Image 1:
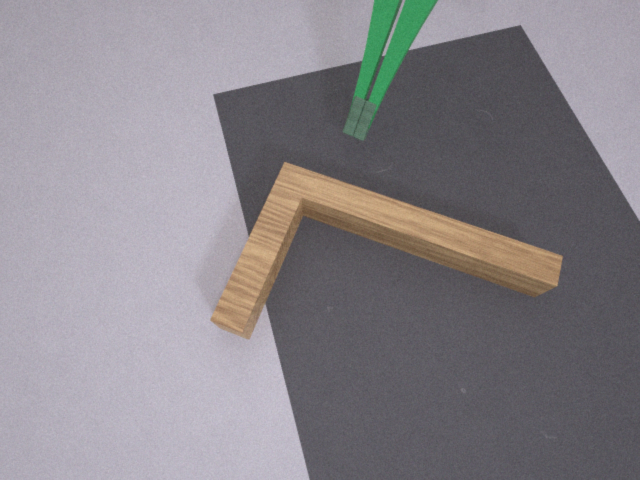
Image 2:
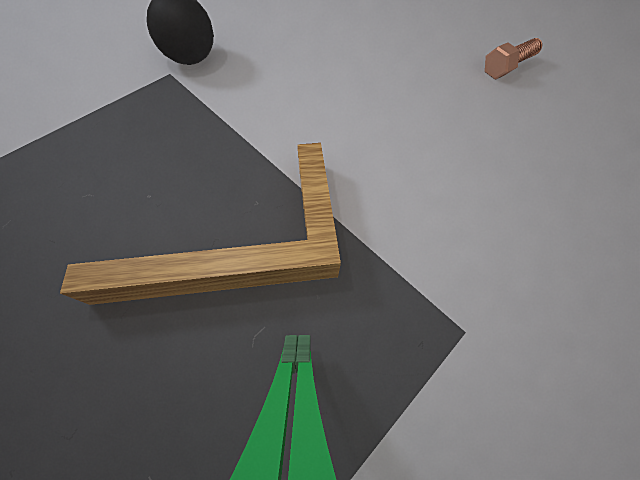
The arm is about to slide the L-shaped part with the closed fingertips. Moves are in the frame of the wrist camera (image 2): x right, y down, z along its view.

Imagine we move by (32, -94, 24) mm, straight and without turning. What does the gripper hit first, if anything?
The L-shaped part
